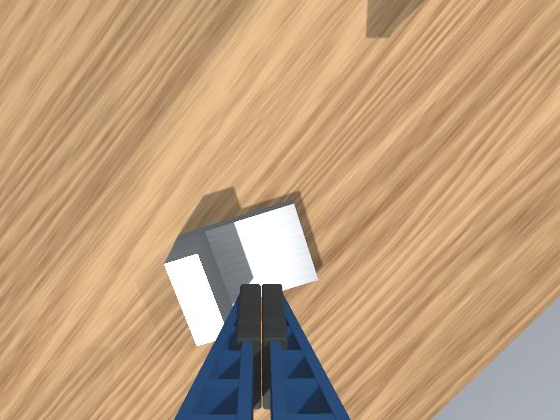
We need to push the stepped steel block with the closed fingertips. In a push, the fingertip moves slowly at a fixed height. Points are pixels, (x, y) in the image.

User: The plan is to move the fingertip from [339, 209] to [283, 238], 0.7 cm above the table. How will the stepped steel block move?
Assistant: It slides along with almost no turn.
